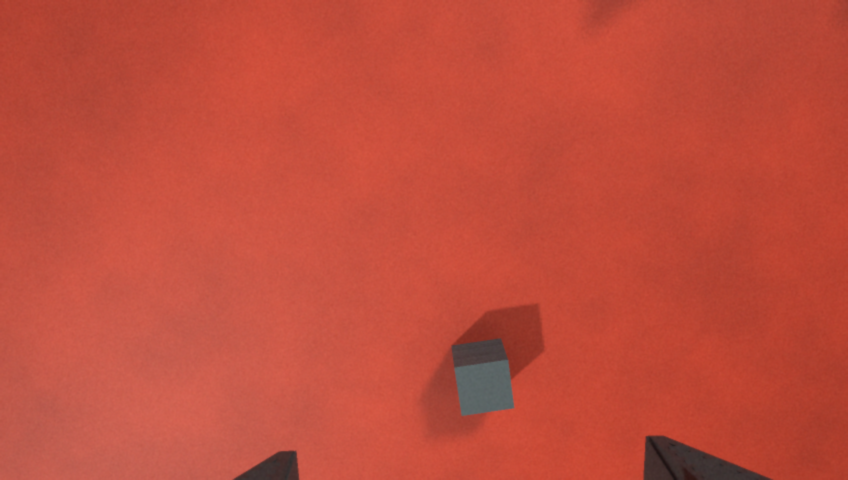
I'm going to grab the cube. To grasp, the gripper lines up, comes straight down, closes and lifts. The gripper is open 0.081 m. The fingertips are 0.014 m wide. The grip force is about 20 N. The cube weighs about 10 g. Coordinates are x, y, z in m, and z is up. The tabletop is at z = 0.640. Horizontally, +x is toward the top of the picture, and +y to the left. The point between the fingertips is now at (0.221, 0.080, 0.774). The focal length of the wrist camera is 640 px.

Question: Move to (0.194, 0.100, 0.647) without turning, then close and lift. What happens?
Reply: A finger hits the cube on the way in.

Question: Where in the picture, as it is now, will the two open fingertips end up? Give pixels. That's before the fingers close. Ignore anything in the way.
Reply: (308, 354) and (493, 346)

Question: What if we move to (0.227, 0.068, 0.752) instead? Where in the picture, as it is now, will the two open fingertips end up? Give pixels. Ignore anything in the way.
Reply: (359, 405) and (664, 393)

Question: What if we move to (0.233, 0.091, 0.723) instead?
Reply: (293, 341) and (557, 330)

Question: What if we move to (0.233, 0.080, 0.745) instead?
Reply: (315, 373) and (610, 361)

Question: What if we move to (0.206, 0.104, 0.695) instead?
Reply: (274, 379) and (499, 370)

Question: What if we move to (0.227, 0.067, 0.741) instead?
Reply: (367, 385) and (654, 373)

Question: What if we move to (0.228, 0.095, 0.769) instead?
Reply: (240, 439) and (578, 425)

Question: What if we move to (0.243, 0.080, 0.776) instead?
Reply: (292, 397) and (655, 382)

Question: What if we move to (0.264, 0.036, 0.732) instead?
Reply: (476, 250) and (762, 239)
